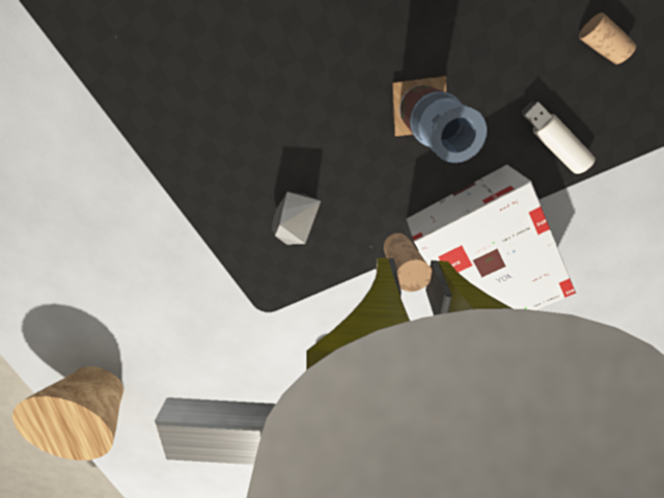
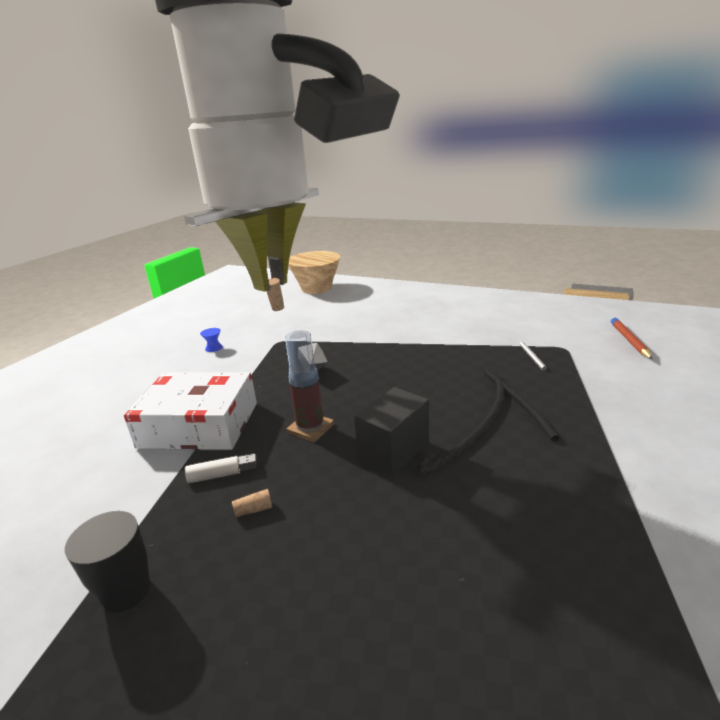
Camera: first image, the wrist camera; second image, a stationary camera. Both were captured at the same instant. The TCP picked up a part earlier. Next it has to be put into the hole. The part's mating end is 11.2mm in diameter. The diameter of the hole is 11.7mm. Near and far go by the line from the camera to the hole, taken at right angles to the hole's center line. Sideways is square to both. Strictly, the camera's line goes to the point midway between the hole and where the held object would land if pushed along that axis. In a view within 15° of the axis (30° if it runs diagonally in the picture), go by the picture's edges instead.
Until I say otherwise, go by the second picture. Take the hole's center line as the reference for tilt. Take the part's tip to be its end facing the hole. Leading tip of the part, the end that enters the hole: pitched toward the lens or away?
Away
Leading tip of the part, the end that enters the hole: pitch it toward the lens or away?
Toward the lens
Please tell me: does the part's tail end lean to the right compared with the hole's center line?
No
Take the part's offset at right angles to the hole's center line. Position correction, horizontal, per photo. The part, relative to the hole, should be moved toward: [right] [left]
Right
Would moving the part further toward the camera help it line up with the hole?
Yes
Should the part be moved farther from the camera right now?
No
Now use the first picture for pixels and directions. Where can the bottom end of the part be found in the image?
[396, 245]
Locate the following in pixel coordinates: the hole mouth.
[458, 135]
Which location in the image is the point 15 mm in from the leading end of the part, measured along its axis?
[407, 264]
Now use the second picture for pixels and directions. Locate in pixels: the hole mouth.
[297, 335]
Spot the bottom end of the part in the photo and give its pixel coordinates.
[278, 308]
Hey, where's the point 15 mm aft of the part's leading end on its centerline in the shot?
[273, 290]
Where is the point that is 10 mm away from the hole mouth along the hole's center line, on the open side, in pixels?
[296, 322]
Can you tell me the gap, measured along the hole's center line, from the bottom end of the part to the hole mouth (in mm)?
6.5
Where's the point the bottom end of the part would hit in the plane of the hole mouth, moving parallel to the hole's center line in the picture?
[279, 316]
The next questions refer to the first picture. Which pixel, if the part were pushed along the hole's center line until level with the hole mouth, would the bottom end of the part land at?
[394, 237]
